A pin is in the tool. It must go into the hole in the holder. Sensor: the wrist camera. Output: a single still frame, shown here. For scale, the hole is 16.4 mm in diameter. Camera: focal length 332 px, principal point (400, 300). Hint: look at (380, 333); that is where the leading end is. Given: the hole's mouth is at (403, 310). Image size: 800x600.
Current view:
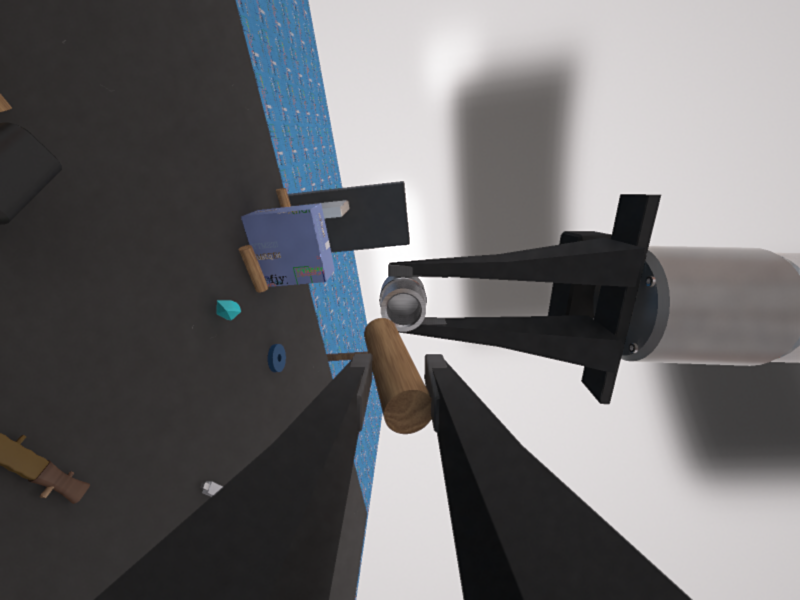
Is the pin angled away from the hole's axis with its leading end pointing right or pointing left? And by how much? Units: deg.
Left, 11 degrees

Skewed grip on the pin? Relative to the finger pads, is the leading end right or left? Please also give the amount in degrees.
Left, 11 degrees

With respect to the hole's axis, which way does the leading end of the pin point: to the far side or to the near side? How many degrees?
Far side, 1 degree

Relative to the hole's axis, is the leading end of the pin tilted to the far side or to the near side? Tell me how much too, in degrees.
Far side, 1 degree

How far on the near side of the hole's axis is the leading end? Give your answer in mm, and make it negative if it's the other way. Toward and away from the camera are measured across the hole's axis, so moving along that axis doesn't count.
0.1

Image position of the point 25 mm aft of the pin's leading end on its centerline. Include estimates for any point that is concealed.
(391, 362)

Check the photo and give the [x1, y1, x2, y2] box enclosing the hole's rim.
[386, 294, 419, 325]

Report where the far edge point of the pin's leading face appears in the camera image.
(380, 348)

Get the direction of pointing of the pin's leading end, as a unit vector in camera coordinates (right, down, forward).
[-0.20, -0.30, 0.93]

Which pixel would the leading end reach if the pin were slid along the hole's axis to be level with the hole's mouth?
(383, 309)

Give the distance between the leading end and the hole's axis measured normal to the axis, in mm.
9.5 mm
